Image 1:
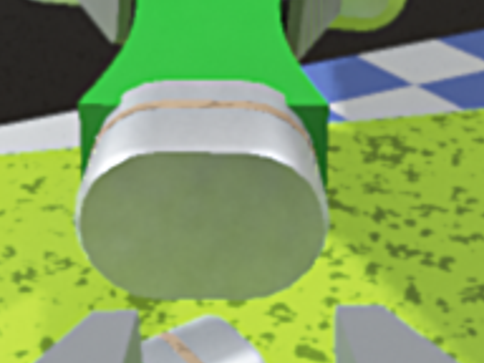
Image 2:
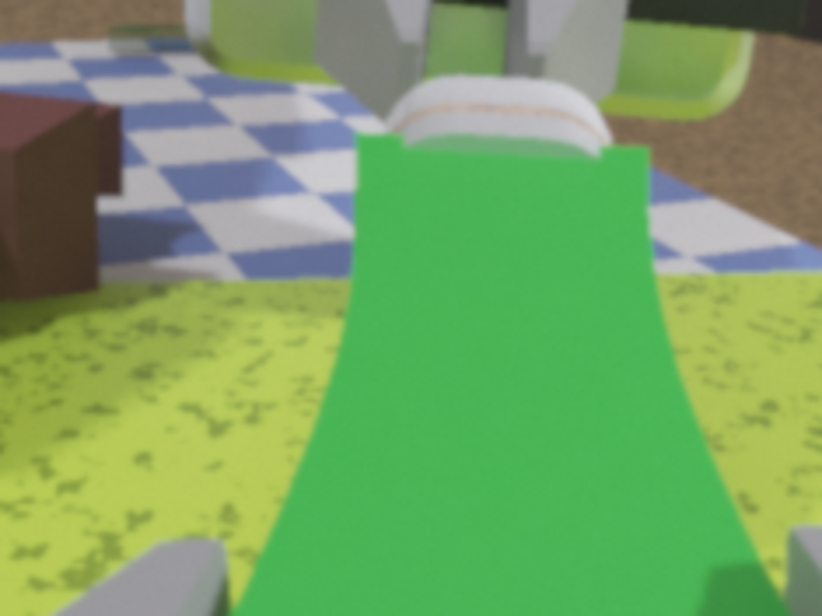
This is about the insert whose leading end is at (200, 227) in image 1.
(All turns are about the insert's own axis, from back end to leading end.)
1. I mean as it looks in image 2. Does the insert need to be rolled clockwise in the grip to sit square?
No
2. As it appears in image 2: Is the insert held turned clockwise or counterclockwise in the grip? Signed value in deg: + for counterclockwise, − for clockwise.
-5.6
